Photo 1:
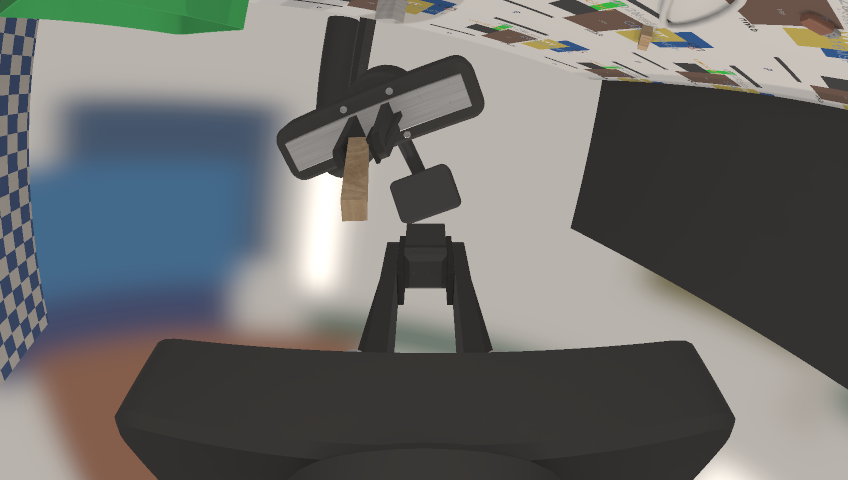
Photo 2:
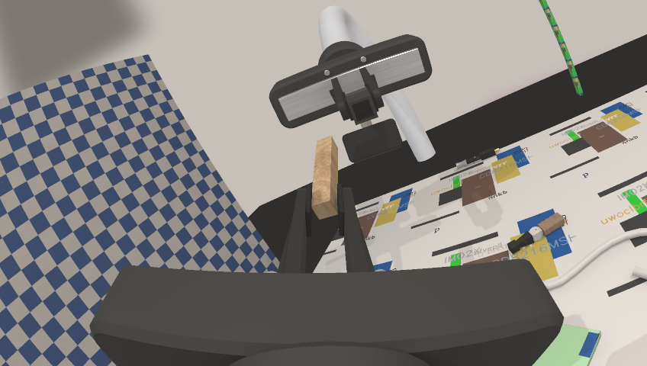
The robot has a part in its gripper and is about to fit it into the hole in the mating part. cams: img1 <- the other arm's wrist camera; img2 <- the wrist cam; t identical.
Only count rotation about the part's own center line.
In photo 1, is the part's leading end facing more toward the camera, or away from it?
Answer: Toward
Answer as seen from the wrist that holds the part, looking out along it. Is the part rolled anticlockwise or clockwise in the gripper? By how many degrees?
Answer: Anticlockwise, 23°
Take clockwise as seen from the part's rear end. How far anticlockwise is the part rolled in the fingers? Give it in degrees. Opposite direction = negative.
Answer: 23
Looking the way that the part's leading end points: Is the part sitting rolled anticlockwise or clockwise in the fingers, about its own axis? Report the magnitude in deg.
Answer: Anticlockwise, 23°
